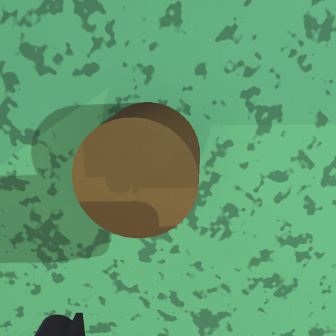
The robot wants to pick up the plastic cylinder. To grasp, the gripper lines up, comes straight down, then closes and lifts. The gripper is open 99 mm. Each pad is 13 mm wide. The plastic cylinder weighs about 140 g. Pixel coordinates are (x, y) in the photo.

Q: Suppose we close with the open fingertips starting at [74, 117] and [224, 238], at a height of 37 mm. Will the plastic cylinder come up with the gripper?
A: Yes.
